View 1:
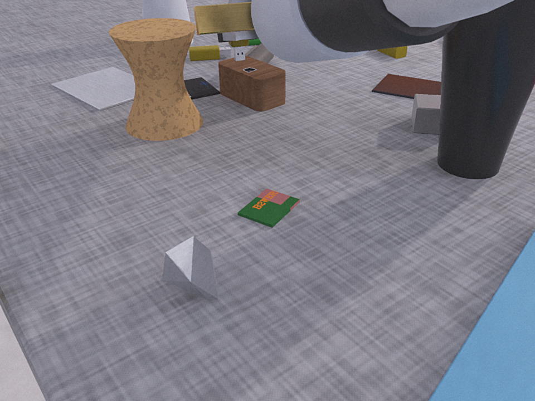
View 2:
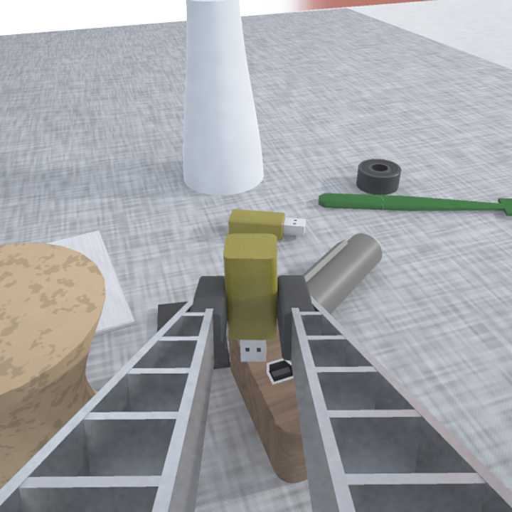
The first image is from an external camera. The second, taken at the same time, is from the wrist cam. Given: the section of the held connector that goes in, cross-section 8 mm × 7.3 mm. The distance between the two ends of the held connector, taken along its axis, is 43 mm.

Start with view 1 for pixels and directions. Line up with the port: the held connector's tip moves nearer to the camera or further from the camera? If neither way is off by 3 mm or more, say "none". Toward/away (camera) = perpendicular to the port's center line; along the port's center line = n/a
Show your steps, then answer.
View 1: tip at (239, 59), port at (249, 69)
View 2: tip at (253, 353), port at (281, 370)
Let g be the gap along the axis, d the offset away from view 1's camera, and s the offset to the right in view 1
s ≈ -8.1 mm
In view 1 it looks 8.5 mm out along the axis: 0.95 g + 0.33 d = 8.5
In view 2 it looks 5.0 mm out along the axis: 0.65 g + 0.74 d - 0.18 s = 5.0
Solving: g = 10.5 mm, d = -4.4 mm
Final answer: Further
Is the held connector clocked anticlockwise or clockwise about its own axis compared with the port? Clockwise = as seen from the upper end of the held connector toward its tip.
Clockwise
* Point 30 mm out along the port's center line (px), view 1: (248, 33)
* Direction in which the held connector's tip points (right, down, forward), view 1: [0.01, 0.84, 0.54]
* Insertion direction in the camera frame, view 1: [0.01, 0.84, 0.54]
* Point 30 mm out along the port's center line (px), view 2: (282, 304)
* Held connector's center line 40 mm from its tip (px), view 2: (250, 254)
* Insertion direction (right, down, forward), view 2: [0.02, 0.81, 0.59]
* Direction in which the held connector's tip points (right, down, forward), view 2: [0.02, 0.81, 0.59]
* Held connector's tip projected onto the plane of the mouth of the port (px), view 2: (254, 375)
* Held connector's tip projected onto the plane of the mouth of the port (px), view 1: (239, 71)
